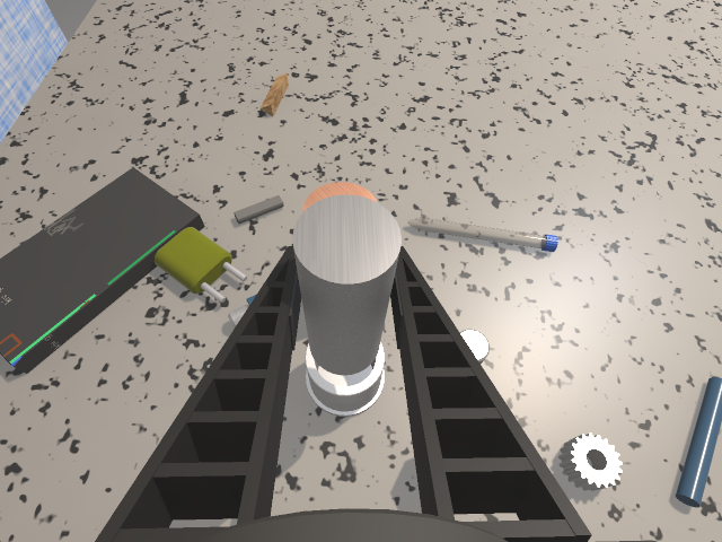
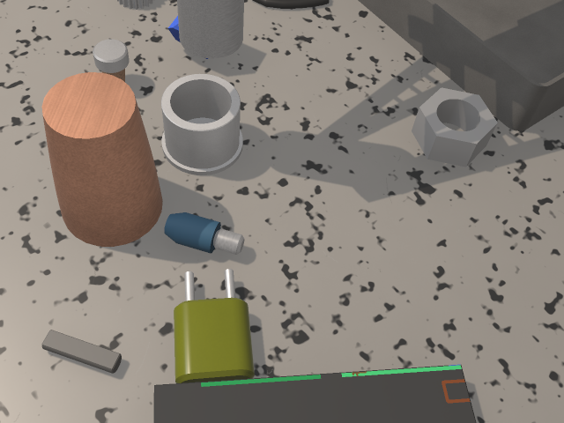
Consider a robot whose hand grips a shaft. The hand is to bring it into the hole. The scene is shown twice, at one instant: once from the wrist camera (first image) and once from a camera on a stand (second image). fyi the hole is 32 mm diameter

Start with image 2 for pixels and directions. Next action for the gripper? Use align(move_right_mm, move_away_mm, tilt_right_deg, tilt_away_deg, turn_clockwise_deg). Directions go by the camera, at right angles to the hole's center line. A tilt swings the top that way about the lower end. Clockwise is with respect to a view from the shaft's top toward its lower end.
align(-6.1, -4.8, 0, -1, 0)

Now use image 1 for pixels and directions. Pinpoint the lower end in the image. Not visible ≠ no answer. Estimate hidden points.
[344, 340]

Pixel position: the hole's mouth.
[345, 355]

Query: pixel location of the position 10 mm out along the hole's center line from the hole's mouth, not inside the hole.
[345, 348]

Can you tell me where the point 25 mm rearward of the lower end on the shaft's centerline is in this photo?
[345, 316]

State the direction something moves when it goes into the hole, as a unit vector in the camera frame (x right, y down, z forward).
[-0.03, 0.52, 0.85]

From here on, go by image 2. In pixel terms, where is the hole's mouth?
[201, 101]

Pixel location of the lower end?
[211, 37]

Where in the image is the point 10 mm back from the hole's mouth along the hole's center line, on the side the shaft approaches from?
[200, 87]

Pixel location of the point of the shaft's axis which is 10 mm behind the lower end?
[211, 20]

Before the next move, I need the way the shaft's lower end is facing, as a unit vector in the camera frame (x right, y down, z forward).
[-0.07, 0.59, 0.81]

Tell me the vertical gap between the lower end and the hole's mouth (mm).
39

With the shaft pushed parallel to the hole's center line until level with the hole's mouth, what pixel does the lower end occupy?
[212, 94]

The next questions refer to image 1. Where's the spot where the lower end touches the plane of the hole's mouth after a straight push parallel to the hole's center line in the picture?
[344, 370]
